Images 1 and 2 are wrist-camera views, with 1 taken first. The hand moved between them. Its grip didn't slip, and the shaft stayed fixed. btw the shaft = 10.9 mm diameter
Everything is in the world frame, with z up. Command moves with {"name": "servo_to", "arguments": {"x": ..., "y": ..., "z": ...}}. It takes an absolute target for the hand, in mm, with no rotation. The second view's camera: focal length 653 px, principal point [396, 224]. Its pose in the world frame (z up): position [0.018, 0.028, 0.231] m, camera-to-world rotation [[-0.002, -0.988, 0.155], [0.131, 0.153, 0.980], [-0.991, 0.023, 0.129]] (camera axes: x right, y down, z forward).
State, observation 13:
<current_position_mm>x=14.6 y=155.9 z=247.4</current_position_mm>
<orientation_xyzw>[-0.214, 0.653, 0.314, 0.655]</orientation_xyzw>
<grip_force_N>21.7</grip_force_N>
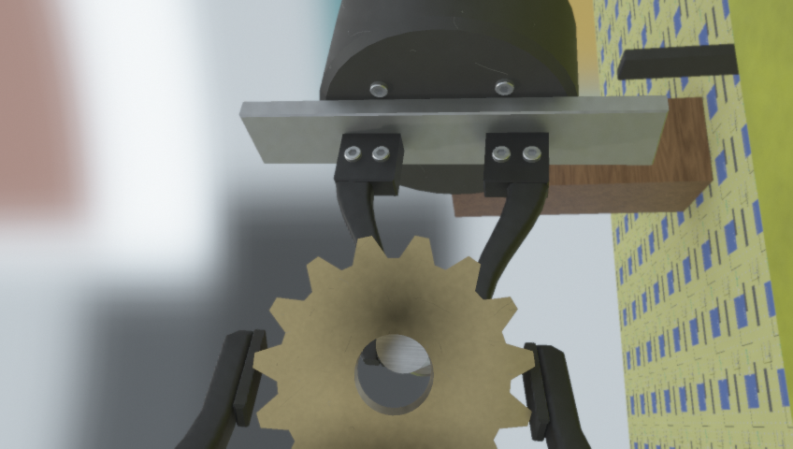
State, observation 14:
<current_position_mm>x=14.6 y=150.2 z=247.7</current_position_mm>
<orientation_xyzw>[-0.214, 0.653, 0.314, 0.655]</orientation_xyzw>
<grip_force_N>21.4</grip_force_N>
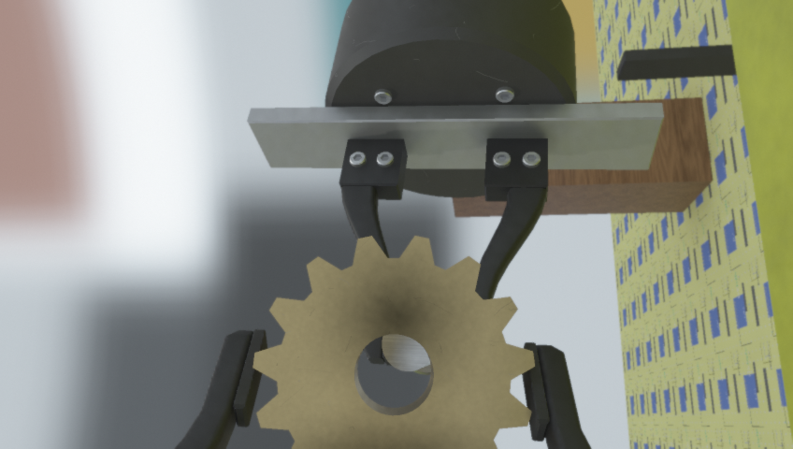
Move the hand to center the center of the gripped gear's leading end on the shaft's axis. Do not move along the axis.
{"name": "servo_to", "arguments": {"x": 18.9, "y": 150.2, "z": 247.2}}

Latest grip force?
21.4 N

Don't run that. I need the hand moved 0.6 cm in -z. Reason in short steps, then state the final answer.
Now at x=14.6 y=150.2 z=247.7
Move by x=0.0 y=0.0 z=-6.0
x: 14.6 + 0.0 = 14.6
y: 150.2 + 0.0 = 150.2
z: 247.7 - 6.0 = 241.7
Answer: {"name": "servo_to", "arguments": {"x": 14.6, "y": 150.2, "z": 241.7}}
